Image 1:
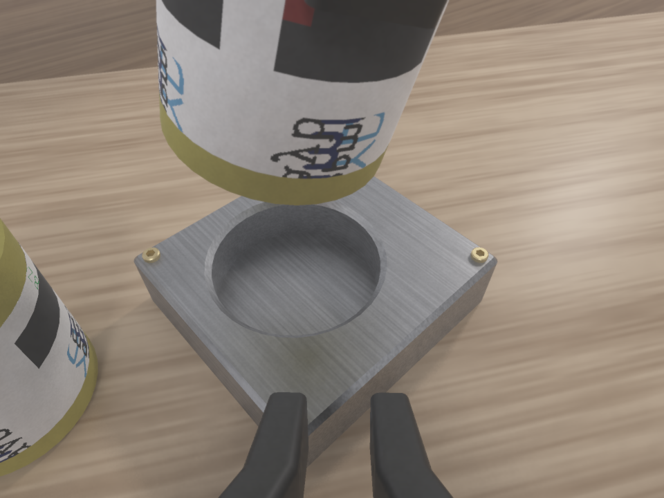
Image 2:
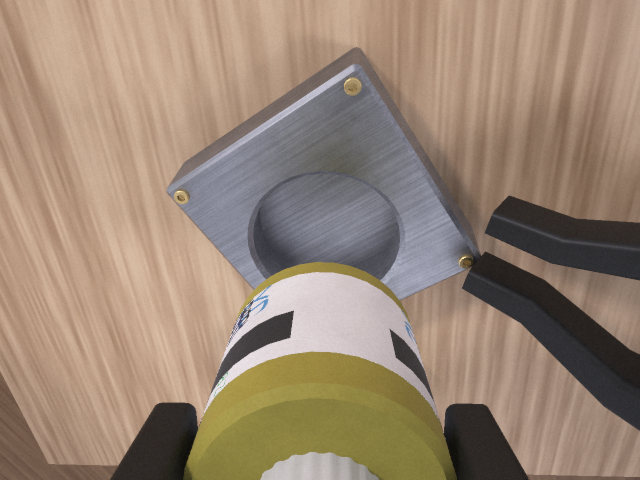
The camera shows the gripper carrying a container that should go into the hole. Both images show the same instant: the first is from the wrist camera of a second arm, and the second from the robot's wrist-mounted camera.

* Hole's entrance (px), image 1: x=296, y=258
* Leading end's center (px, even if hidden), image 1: x=275, y=131
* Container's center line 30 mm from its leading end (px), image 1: x=297, y=15
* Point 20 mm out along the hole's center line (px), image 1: x=292, y=217
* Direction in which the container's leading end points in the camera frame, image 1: [-0.24, 0.62, 0.74]
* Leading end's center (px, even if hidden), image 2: x=322, y=342
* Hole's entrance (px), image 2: x=325, y=243
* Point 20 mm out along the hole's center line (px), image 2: x=322, y=272
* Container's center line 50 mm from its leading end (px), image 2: x=320, y=452
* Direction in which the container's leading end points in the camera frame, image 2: [0.03, -0.32, 0.95]
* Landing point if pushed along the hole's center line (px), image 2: x=331, y=248
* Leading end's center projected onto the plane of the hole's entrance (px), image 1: x=289, y=264
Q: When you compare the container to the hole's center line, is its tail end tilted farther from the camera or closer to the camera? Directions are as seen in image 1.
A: Closer
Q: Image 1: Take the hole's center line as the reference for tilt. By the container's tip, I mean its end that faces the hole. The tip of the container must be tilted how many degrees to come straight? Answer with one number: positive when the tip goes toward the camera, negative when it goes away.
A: +3°
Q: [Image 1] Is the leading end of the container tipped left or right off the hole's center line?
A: Left
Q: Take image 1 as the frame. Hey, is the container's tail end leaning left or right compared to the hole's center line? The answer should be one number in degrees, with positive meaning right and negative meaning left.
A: 14
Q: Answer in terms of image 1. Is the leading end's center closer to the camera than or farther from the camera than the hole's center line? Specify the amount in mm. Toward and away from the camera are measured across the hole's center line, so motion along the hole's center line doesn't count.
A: Closer, 2.3 mm
